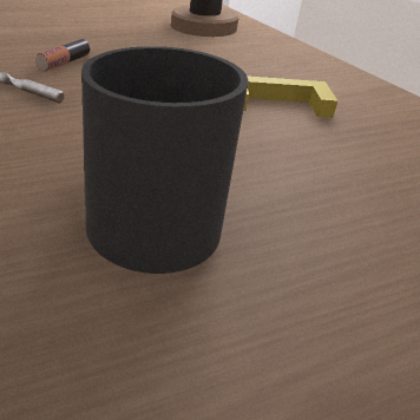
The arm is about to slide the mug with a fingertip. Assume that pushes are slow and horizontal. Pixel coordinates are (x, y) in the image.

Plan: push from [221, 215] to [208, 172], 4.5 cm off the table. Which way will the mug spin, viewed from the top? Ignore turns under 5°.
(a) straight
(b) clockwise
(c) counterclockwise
c
